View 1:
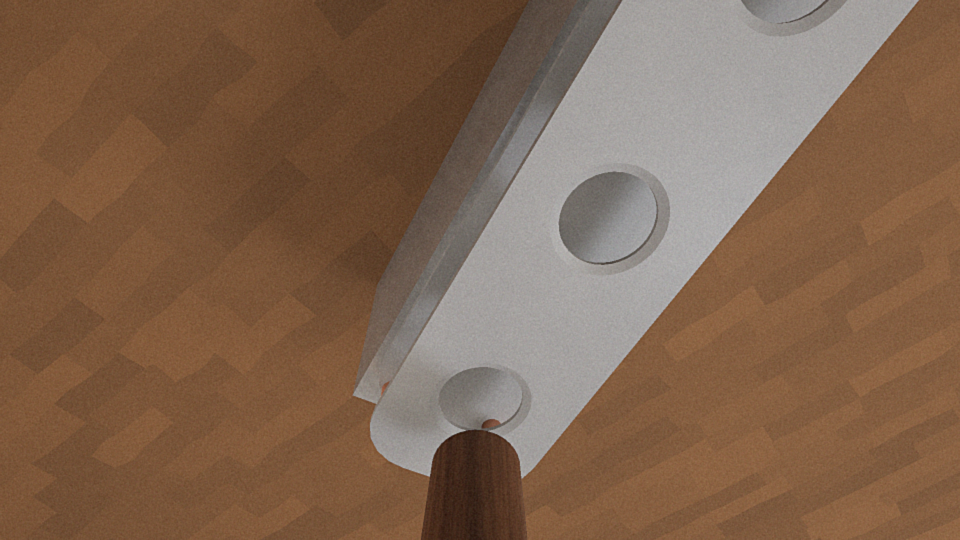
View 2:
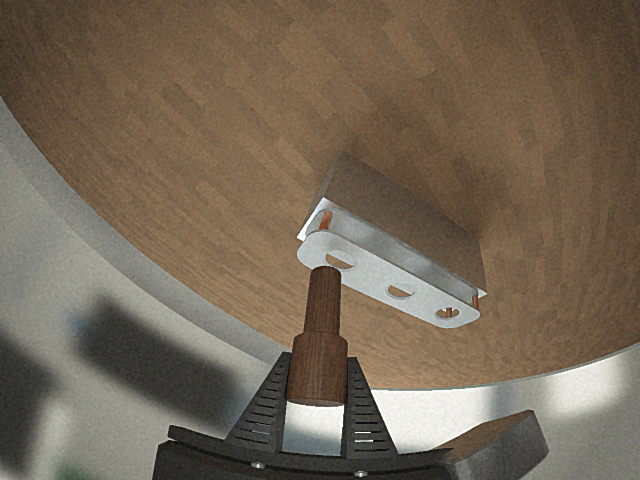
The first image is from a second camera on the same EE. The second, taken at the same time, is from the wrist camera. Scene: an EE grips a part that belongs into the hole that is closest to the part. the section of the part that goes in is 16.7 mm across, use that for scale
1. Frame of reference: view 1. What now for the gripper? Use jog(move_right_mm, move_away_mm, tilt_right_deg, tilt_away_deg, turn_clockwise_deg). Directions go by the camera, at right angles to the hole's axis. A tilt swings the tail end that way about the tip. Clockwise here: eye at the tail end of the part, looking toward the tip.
jog(2.0, -5.0, 3, 11, 0)
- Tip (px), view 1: (475, 467)
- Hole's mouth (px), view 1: (480, 403)
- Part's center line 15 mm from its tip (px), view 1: (474, 529)
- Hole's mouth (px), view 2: (339, 261)
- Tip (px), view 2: (325, 275)
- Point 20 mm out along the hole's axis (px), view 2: (331, 291)
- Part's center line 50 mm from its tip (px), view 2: (318, 366)
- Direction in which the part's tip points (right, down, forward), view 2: [0.07, -0.71, 0.70]
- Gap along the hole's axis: 12 mm
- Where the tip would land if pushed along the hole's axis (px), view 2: (330, 258)
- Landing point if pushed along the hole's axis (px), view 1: (472, 422)
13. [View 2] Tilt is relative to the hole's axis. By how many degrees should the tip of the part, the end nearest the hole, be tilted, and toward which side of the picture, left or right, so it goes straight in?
10° to the right
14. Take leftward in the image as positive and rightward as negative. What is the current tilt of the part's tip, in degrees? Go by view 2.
10°
